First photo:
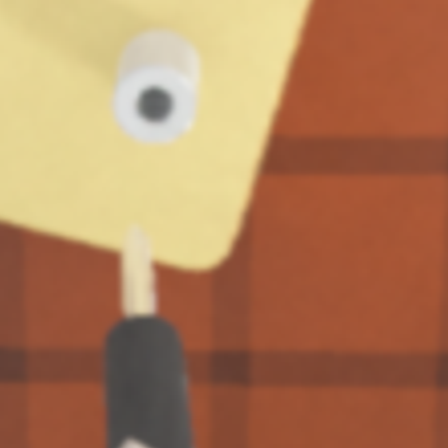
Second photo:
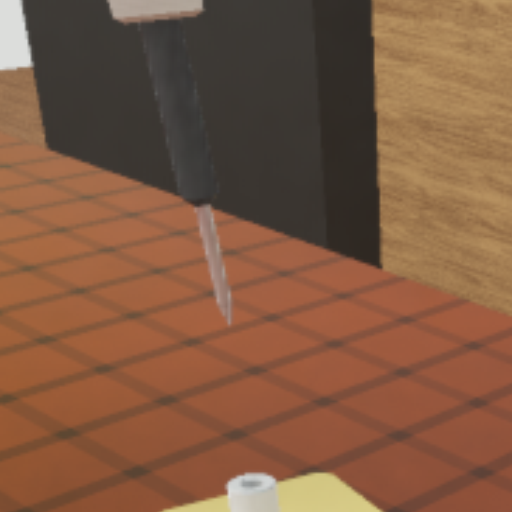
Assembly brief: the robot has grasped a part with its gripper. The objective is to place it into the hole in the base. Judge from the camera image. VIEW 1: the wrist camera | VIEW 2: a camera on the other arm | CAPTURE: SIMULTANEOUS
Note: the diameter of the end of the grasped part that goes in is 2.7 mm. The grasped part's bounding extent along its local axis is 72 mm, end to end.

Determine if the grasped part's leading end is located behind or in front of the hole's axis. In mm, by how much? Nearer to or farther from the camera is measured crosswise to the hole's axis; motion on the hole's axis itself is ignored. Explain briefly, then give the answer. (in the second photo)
The second photo: tip at [230, 325], hole at [251, 482]
The first photo: tip at [134, 225], hole at [154, 105]
Let g be the gap along the axis, d the offset away from the second photo's camera, and s the offset to the right in the second photo
s ≈ -0.1 mm
In the second photo it looks 30.7 mm out along the axis: 0.91 g + 0.41 d = 30.7
In the first photo it looks 12.1 mm out along the axis: 0.35 g + 0.84 d - 0.42 s = 12.1
Solving: g = 33.6 mm, d = 0.4 mm
So: 0.4 mm behind
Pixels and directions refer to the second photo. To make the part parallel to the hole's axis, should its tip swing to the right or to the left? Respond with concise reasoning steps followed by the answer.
Tip at [230, 325]
50 mm back along its center line: [165, 48]
If it were straight, that would be at [192, 45]
The difference has a component of 27.3 px to the left
At about 6.05 px/mm, that's 27.3 / 6.05 = 4.5 mm
Its tail end leans asin(4.5 / 50) = 5° that way, so its tip points to the right
So: left
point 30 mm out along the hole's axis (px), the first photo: [139, 206]
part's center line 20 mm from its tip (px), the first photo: [140, 320]
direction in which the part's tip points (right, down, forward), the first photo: [0.00, -0.42, 0.91]
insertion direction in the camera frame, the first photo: [0.09, -0.39, 0.92]
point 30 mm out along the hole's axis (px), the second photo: [232, 342]
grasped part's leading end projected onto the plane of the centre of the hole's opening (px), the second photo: [251, 481]
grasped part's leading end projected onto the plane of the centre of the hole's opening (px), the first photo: [151, 110]
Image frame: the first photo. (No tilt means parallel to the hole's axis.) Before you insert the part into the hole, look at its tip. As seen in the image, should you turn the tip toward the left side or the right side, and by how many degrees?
The right side, 5 degrees
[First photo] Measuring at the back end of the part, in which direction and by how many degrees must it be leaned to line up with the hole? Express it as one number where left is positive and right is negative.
+5°
